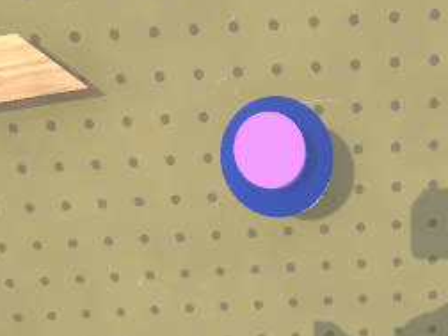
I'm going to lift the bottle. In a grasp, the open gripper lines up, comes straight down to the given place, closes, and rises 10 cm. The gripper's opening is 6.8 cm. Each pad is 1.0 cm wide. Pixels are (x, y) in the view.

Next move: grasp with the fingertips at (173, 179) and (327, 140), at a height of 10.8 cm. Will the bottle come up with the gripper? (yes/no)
yes
